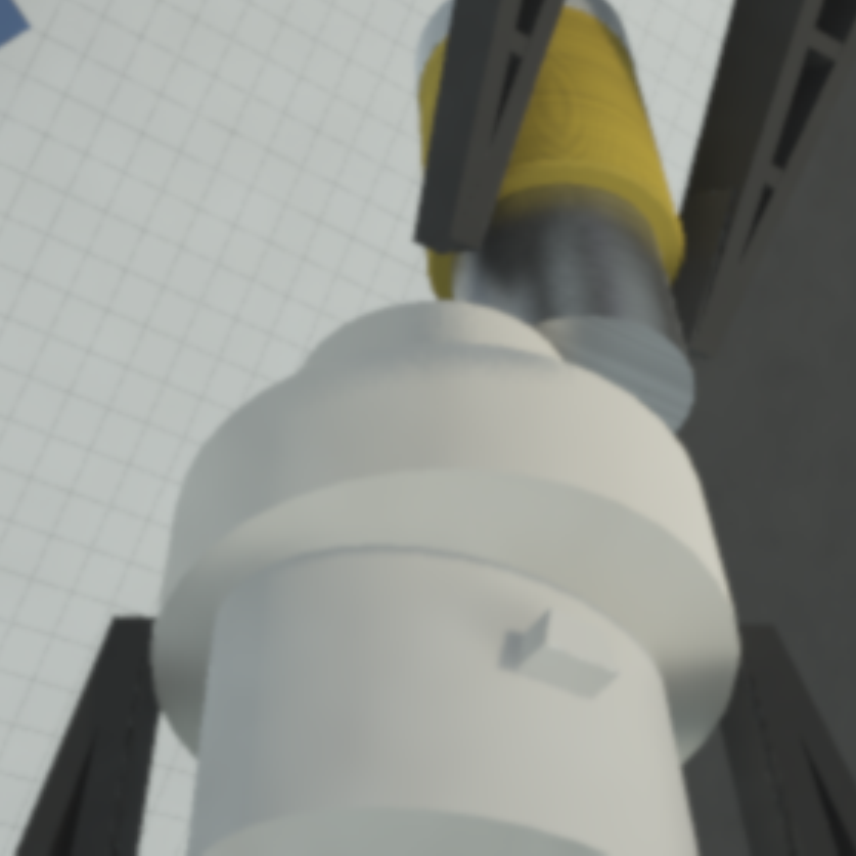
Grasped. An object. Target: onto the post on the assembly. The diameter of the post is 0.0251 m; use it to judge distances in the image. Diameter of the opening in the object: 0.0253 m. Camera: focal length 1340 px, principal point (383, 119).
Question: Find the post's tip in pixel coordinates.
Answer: (577, 399)
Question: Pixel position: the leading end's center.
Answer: (431, 409)
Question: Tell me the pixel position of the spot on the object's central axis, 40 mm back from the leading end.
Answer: (448, 757)
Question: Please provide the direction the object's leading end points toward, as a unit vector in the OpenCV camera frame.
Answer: [0.00, -0.52, 0.85]
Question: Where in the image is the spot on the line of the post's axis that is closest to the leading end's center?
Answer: (578, 409)
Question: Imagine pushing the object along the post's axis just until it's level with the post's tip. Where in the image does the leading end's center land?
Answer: (431, 400)
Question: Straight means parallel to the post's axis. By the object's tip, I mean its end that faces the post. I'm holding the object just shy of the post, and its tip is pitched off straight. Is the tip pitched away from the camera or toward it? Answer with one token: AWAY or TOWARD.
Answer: AWAY
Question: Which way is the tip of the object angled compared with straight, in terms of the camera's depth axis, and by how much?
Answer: Away from the camera, 5°
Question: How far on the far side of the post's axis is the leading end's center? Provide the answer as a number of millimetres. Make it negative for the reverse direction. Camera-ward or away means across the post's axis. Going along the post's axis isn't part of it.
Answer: -2
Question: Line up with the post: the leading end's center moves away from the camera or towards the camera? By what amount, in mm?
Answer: away, 2 mm
